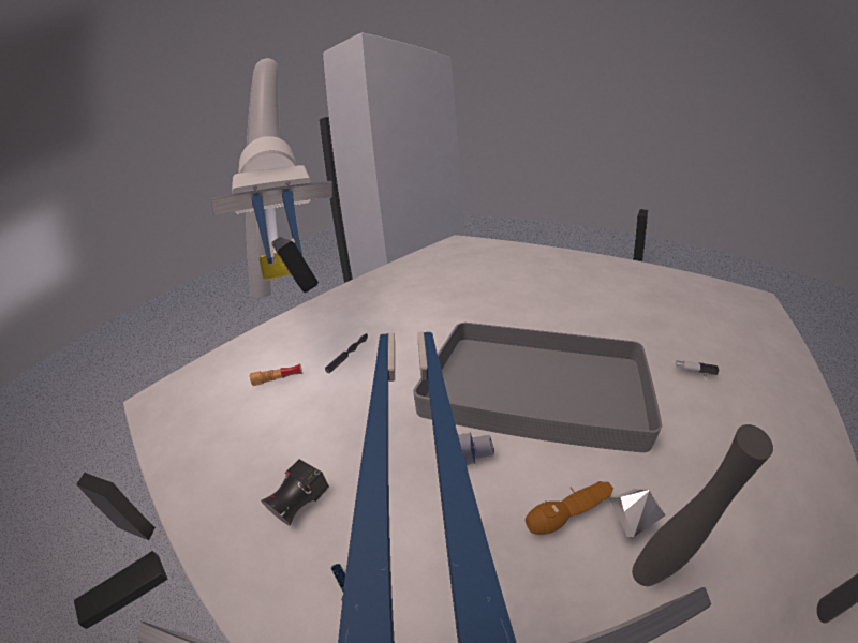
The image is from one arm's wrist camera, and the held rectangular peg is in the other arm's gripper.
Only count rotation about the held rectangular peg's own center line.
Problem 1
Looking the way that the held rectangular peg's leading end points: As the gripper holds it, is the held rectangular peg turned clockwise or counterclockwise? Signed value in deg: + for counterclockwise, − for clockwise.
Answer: -24
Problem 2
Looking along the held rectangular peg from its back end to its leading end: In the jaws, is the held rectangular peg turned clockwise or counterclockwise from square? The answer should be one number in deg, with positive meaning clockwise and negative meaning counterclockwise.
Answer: 24
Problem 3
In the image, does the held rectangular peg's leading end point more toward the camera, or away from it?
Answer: toward
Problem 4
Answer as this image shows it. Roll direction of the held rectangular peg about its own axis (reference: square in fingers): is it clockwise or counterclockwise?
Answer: counterclockwise
